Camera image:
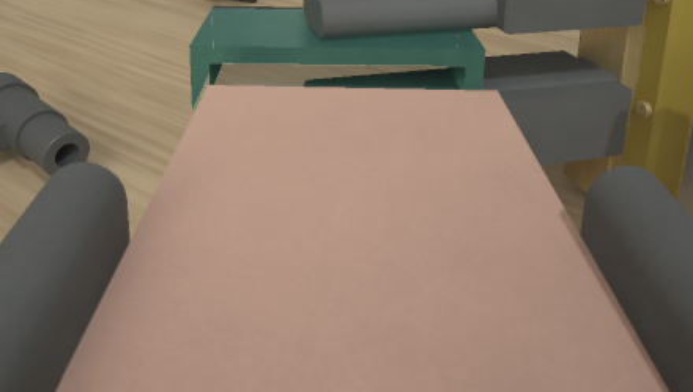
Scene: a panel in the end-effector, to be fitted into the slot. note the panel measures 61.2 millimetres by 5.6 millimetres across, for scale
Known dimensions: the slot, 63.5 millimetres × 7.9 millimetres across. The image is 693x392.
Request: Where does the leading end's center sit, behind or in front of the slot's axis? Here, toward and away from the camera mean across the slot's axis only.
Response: in front
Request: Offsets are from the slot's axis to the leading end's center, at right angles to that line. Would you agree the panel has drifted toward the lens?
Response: Yes
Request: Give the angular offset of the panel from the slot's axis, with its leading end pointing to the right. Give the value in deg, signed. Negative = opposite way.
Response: 1
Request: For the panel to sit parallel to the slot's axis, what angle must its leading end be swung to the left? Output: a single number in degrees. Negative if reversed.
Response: 1
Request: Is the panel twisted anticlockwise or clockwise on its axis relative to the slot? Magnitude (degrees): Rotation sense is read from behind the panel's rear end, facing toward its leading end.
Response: 0°
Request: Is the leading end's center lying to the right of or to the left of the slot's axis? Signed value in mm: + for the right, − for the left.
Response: 3.1
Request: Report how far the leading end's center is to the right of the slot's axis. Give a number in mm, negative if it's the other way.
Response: 3.1
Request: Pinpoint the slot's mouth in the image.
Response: (337, 80)
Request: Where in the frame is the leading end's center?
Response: (352, 99)
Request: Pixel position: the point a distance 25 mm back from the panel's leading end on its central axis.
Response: (355, 158)
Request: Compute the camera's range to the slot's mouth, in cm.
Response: 16.5 cm
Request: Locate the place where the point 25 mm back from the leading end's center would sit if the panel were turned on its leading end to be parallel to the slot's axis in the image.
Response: (358, 158)
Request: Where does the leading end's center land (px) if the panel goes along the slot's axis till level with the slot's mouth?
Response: (349, 60)
